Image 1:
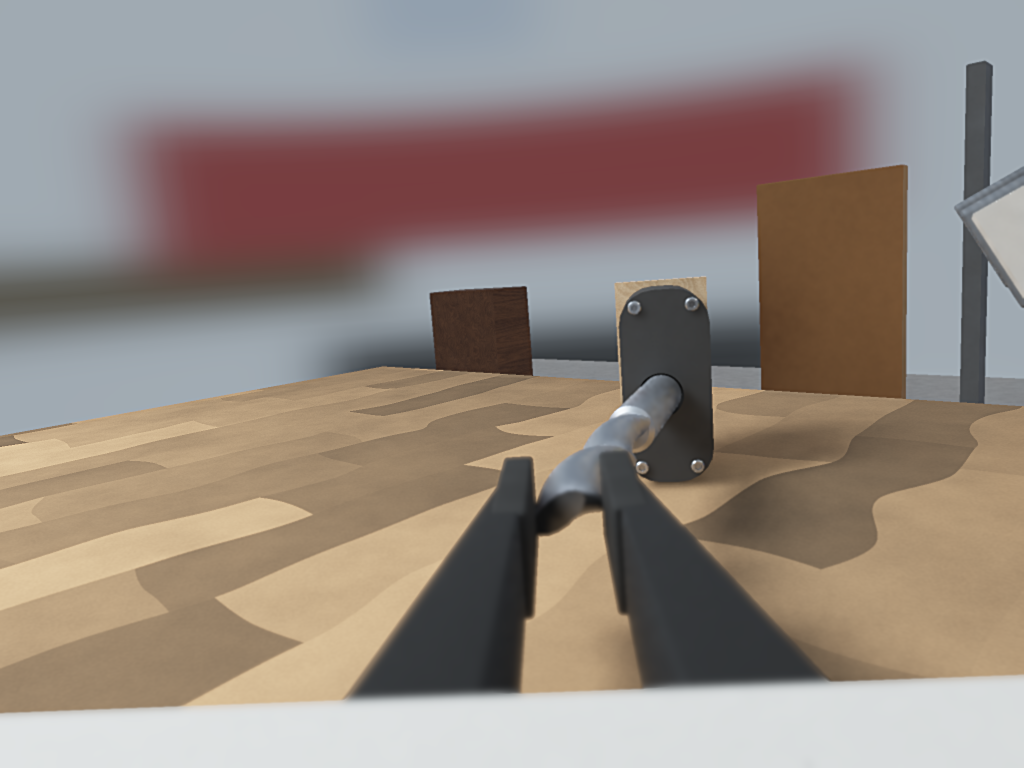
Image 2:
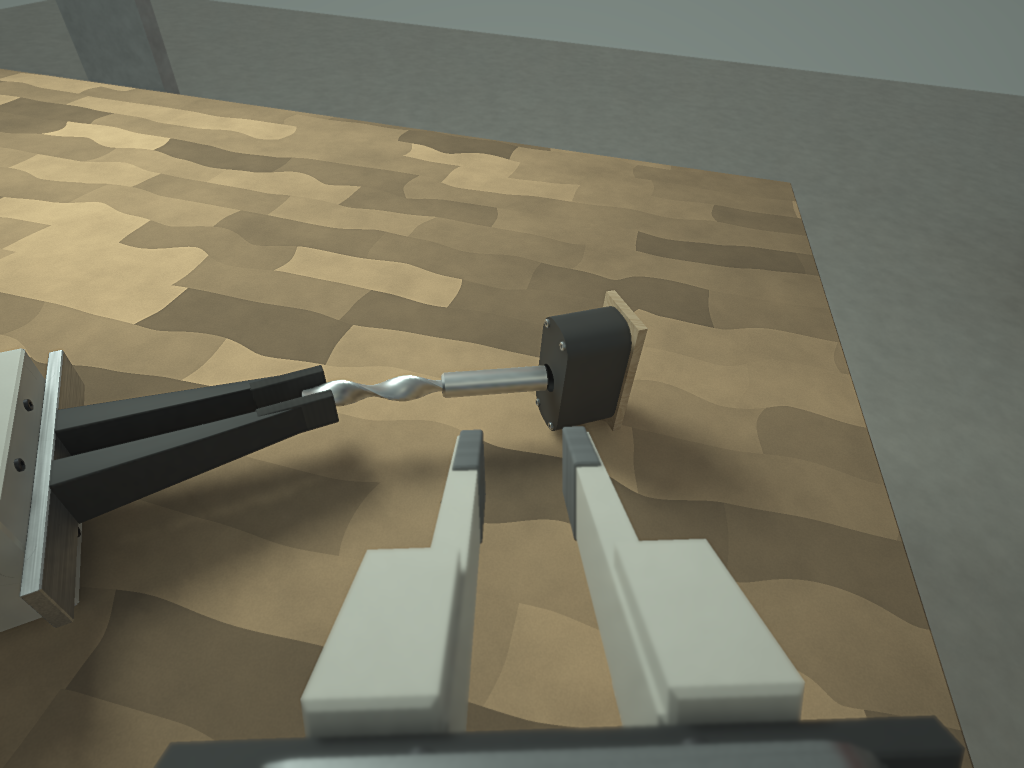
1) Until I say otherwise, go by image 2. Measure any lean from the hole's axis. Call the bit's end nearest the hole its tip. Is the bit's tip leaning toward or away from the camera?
It's leaning toward the camera.
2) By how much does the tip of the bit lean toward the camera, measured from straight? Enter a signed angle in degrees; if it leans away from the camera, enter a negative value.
7°
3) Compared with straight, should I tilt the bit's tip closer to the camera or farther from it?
Farther from the camera.
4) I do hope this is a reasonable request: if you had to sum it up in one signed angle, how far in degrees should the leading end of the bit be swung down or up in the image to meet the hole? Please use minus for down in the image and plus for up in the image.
+7°
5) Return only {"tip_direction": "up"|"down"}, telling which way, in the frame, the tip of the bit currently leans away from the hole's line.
{"tip_direction": "down"}
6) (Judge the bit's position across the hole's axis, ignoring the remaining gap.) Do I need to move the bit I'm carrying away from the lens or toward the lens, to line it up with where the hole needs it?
I need to move it away from the lens.
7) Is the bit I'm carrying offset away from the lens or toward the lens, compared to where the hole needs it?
It's offset toward the lens.
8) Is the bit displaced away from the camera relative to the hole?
No
